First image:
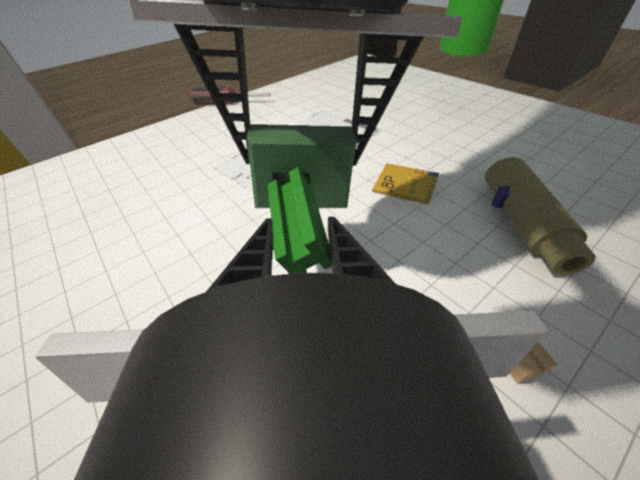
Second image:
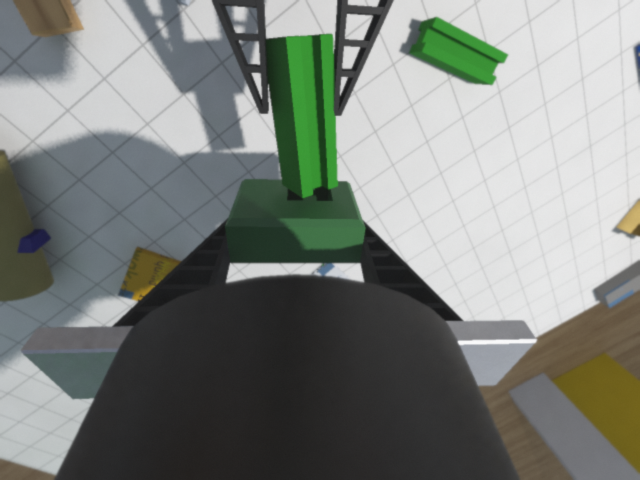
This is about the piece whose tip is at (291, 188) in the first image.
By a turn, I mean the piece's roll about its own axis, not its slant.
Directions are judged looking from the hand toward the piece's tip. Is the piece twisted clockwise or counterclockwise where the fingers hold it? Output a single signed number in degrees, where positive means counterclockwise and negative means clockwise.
28

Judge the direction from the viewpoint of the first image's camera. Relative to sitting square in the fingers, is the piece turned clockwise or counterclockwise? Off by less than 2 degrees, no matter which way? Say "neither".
counterclockwise

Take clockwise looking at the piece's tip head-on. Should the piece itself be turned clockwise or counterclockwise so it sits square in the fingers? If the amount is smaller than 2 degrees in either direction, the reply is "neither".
counterclockwise

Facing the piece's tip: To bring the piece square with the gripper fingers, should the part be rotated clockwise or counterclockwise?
counterclockwise
